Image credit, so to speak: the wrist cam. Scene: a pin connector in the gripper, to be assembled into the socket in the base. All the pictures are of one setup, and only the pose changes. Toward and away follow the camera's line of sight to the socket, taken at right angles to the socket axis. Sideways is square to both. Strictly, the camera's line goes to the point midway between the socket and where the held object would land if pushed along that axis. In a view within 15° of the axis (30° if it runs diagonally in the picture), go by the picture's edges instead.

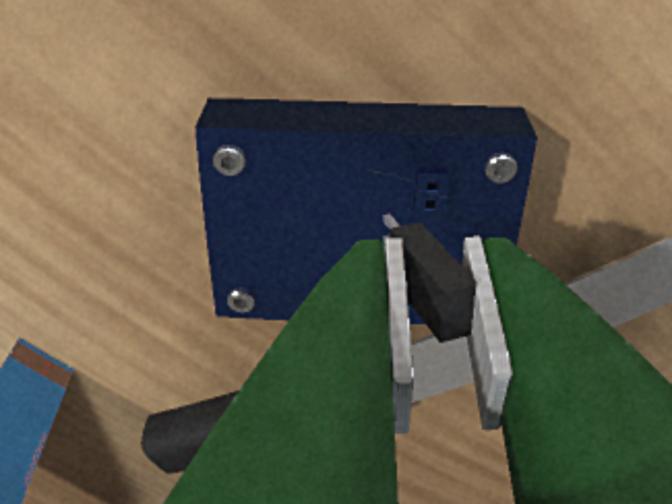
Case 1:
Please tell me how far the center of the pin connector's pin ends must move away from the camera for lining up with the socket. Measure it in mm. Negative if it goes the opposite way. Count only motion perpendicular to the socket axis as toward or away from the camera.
2.0

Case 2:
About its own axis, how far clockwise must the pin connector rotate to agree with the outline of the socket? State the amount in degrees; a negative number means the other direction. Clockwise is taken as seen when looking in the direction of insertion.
2

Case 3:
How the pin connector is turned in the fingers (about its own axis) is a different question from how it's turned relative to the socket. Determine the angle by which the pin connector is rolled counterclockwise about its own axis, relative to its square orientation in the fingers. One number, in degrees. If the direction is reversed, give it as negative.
2

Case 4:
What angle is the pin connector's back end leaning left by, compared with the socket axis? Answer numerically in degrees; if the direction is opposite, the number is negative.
-20
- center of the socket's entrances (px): (431, 196)
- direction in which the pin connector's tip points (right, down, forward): [-0.32, -0.27, 0.91]

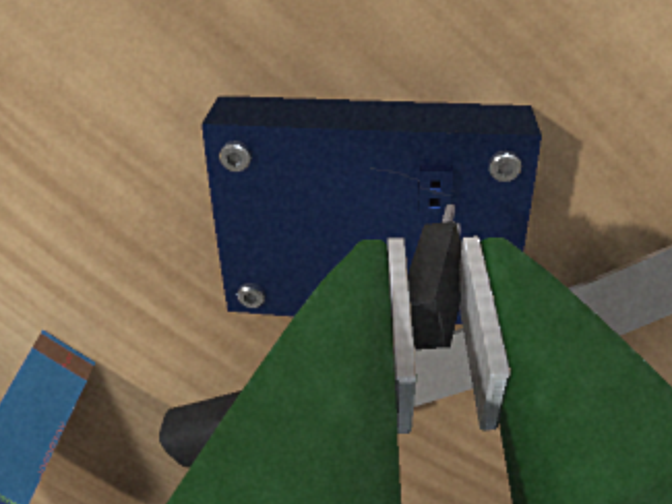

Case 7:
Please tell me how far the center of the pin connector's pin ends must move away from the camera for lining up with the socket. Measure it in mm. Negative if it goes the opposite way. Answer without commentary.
1.8

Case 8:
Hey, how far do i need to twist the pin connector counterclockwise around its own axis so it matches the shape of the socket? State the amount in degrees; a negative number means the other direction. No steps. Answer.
-18

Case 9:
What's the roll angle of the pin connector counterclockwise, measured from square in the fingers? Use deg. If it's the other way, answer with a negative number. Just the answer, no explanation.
18

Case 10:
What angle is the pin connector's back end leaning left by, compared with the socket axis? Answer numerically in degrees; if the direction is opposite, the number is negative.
11
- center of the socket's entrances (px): (435, 194)
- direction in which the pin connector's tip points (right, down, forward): [0.26, -0.40, 0.88]

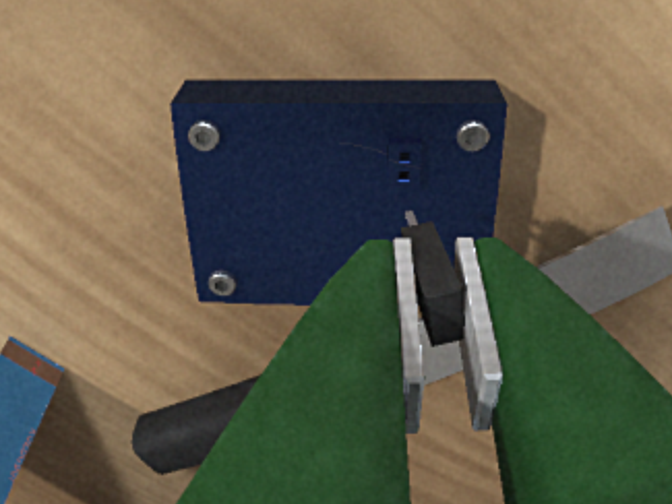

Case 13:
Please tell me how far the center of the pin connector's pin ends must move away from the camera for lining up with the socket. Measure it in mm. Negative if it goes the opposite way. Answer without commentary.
-3.2

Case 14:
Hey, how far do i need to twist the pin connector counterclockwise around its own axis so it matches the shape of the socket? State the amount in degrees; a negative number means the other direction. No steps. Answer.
-9

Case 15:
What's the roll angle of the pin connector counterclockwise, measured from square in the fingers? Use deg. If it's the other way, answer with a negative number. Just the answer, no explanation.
9

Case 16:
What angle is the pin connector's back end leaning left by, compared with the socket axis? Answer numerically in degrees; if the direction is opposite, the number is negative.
-7
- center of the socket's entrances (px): (404, 167)
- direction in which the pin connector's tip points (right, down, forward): [-0.11, -0.31, 0.95]

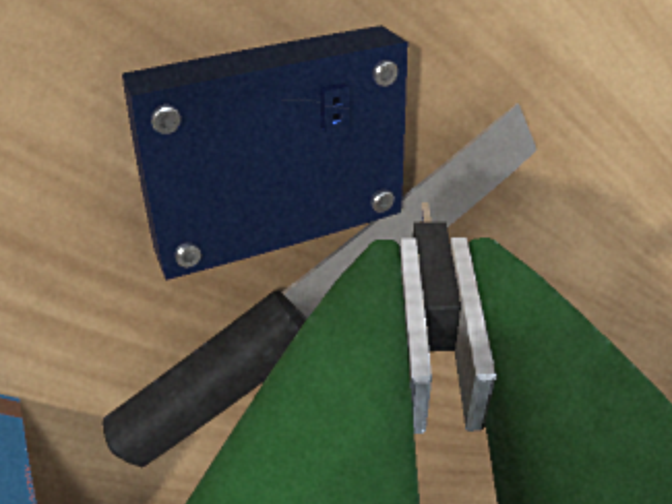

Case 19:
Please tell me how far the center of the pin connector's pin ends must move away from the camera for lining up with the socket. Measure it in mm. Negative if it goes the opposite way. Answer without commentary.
2.0

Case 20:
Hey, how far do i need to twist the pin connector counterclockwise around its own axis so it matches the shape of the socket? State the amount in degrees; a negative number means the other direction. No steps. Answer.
0

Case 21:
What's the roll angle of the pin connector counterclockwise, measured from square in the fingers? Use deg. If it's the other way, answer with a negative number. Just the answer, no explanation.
0

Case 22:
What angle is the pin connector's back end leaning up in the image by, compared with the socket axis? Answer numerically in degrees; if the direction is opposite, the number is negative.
-21
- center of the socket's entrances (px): (337, 109)
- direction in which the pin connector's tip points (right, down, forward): [0.00, -0.44, 0.90]
